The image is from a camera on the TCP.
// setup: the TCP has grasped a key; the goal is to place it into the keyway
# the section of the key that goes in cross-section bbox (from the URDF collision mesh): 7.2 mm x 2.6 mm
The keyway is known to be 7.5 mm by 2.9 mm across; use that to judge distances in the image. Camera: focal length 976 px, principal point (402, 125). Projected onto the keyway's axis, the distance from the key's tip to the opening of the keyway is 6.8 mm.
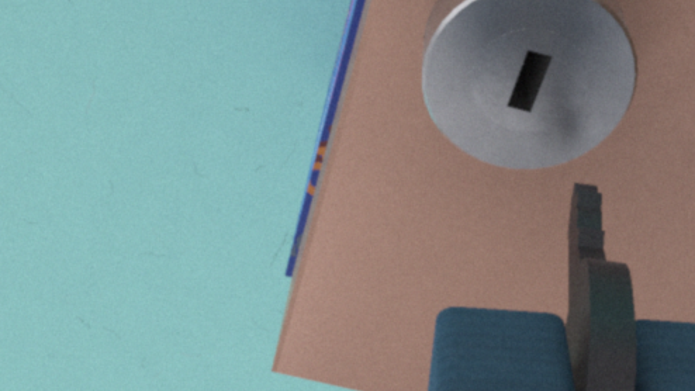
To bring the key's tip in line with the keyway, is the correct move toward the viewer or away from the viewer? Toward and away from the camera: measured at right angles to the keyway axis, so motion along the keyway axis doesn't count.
Toward

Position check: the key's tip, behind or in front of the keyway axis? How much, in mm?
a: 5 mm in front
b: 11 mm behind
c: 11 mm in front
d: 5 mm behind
b

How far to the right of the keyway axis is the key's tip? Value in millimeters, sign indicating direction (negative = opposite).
4

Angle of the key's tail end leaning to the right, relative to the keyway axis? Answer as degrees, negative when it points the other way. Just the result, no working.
-5

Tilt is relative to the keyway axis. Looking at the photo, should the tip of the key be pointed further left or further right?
It should be pointed further left.

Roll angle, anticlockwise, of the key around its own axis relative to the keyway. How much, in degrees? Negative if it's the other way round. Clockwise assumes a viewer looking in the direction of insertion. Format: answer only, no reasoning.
11

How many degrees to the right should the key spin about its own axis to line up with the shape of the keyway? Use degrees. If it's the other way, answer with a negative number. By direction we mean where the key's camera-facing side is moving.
11
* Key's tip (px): (584, 191)
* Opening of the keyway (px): (529, 81)
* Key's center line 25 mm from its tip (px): (589, 350)
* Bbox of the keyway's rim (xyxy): [506, 49, 552, 112]
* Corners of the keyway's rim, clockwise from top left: (527, 49), (552, 56), (530, 112), (506, 106)
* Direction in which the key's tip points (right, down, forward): [0.14, -0.51, 0.85]
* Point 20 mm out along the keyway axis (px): (543, 180)
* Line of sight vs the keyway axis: 28°
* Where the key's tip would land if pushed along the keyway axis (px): (577, 159)
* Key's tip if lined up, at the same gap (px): (533, 111)
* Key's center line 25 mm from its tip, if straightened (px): (616, 349)
